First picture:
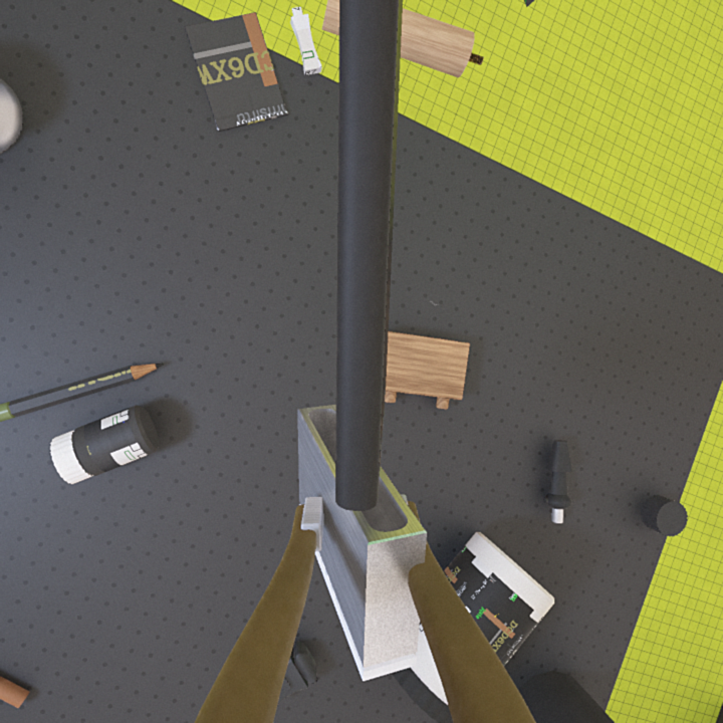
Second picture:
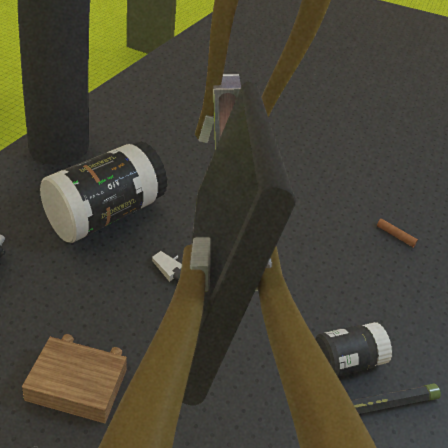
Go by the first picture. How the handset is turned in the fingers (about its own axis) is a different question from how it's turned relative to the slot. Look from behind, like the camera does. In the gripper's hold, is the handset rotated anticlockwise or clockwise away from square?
It's rotated clockwise by 23 degrees.
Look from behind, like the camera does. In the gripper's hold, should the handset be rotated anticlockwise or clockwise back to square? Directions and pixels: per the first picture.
It should be rotated anticlockwise by 23 degrees.
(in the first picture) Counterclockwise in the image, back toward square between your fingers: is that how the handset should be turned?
Yes
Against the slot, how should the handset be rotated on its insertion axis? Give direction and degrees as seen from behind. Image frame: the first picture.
Anticlockwise 23°
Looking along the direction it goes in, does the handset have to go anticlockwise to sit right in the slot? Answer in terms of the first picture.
Yes
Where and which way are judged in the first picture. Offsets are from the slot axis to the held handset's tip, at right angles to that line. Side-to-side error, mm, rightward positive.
4.3 mm
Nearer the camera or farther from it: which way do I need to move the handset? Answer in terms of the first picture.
Farther from it.
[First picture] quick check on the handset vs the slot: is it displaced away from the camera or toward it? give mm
toward the camera, 10.4 mm
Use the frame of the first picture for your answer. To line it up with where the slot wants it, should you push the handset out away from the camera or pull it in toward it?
Push out
